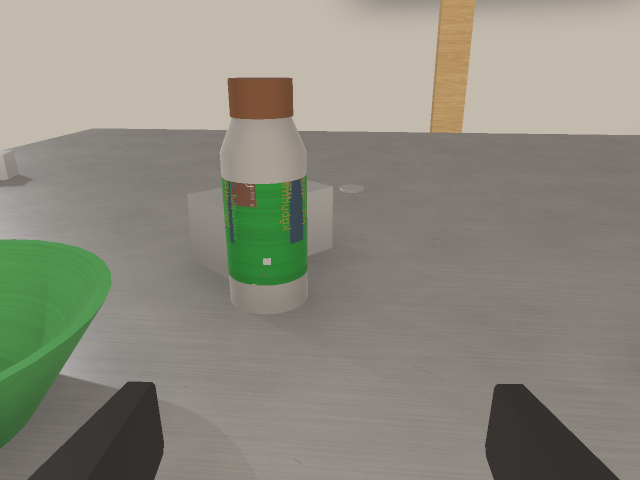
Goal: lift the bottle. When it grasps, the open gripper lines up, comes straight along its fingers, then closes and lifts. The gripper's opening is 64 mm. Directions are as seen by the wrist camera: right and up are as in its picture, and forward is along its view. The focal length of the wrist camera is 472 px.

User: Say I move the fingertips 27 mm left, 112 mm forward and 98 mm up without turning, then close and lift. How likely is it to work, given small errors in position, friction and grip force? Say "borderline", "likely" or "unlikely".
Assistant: likely

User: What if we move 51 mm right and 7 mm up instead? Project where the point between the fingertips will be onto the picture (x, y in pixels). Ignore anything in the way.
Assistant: [584, 382]

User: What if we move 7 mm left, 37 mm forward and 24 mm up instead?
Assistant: [296, 276]

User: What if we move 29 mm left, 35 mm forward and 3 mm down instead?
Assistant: [216, 377]

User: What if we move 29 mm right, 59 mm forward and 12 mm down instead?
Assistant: [413, 382]

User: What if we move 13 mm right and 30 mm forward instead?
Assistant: [373, 372]

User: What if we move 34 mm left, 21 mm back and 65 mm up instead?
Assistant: [101, 35]

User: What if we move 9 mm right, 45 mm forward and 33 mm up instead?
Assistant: [354, 242]
